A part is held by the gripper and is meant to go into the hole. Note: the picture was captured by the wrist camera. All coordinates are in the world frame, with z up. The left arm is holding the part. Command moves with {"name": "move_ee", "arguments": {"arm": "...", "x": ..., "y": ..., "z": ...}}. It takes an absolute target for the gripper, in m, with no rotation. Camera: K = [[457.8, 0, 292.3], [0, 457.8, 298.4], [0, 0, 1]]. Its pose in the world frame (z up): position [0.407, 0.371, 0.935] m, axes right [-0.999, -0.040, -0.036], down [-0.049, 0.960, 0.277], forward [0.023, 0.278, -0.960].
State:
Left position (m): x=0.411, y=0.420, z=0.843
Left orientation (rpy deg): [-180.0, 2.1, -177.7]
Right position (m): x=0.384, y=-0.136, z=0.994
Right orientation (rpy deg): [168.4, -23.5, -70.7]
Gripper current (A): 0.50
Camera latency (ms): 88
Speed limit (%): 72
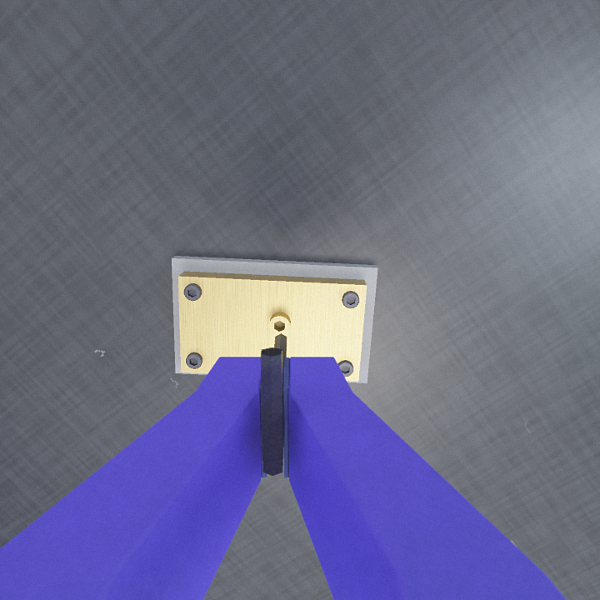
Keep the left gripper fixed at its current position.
{"name": "move_ee", "arguments": {"arm": "left", "x": 0.411, "y": 0.420, "z": 0.843}}
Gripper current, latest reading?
0.50 A
